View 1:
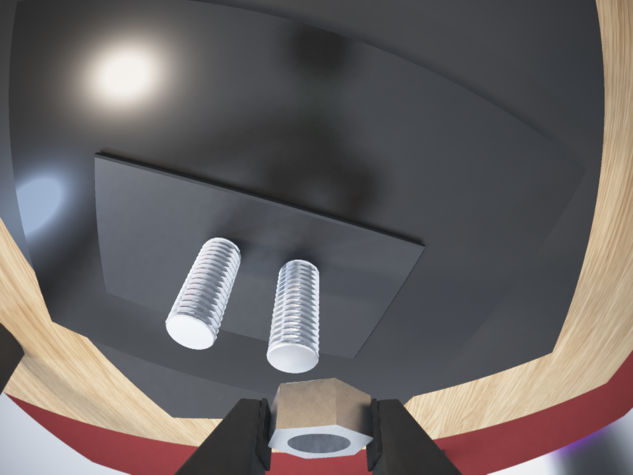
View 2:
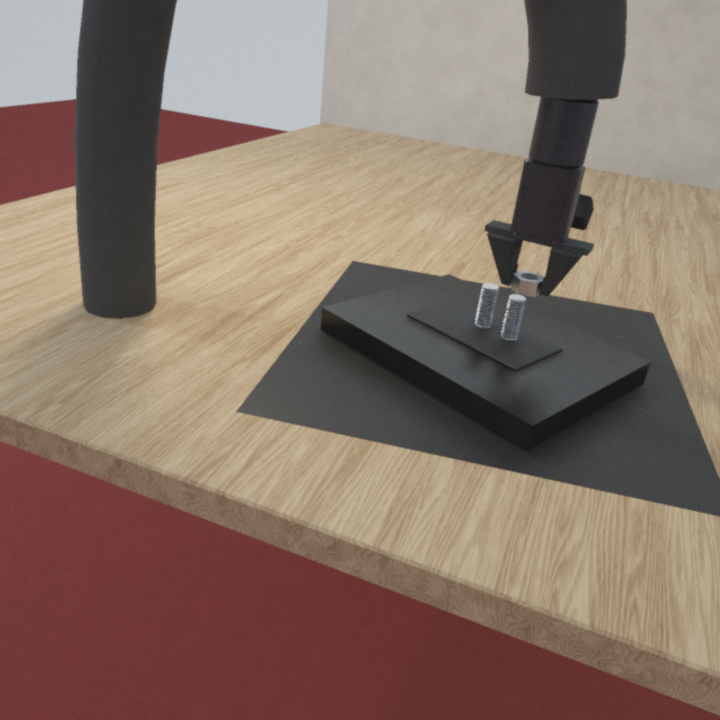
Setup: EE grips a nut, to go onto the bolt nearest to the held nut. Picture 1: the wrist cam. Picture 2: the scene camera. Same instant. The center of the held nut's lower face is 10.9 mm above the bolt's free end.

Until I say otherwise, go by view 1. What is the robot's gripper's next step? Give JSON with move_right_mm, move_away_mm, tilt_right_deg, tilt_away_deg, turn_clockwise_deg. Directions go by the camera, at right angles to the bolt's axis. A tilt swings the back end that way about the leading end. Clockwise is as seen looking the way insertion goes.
{"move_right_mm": -8.3, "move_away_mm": -5.7, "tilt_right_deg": 0, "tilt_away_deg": -1, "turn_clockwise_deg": 0}
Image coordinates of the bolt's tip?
[292, 360]
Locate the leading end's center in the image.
[319, 401]
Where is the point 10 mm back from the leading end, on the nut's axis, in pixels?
[319, 432]
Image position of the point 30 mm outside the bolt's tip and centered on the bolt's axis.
[285, 455]
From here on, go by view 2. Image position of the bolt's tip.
[517, 297]
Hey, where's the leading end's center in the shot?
[526, 290]
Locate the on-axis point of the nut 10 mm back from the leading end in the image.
[529, 280]
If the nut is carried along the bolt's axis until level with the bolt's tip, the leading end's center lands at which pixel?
[524, 301]
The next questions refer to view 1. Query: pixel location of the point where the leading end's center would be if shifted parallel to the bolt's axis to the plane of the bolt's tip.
[319, 371]
